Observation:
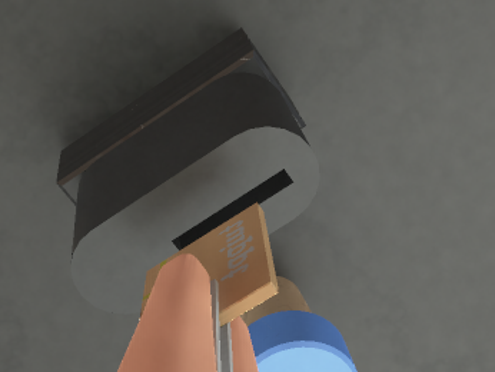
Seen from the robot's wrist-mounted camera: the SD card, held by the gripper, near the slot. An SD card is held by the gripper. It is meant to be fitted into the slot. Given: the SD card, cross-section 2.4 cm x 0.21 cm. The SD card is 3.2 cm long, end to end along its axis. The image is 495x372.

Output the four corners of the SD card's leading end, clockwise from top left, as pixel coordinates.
(146, 270), (256, 201), (263, 211), (153, 279)
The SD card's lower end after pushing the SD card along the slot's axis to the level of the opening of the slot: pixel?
(200, 223)
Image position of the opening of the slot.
(231, 212)
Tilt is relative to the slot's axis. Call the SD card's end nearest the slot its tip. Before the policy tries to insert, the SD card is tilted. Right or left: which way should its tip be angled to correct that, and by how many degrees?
Left, 4 degrees
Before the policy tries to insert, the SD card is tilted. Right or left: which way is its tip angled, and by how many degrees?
Right, 4 degrees
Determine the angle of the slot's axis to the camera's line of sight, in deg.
29
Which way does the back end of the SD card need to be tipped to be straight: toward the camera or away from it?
The back end needs to be tipped away from the camera.
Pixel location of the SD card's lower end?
(204, 241)
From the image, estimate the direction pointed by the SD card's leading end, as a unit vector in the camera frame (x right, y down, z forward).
[0.05, -0.26, 0.96]
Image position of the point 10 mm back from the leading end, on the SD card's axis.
(204, 264)
